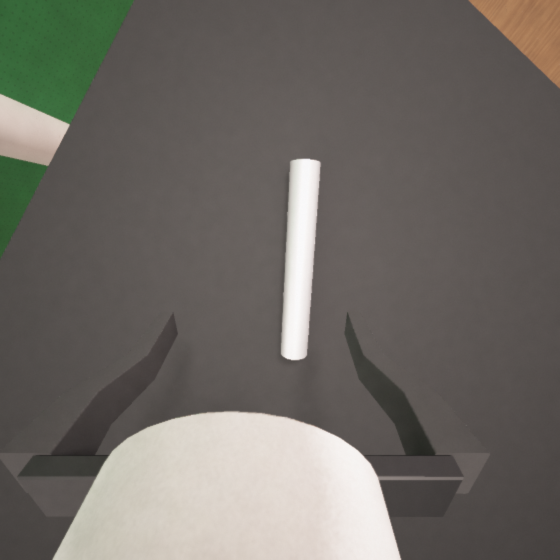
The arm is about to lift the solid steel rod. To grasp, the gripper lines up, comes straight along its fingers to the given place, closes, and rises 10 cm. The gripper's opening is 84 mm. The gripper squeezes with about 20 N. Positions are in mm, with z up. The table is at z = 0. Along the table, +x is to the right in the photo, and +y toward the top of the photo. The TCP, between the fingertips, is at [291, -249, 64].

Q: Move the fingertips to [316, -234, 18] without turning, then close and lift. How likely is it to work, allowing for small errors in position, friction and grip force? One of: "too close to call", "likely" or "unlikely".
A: too close to call

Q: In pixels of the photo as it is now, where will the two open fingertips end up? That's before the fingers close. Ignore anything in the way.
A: [238, 275] and [369, 275]
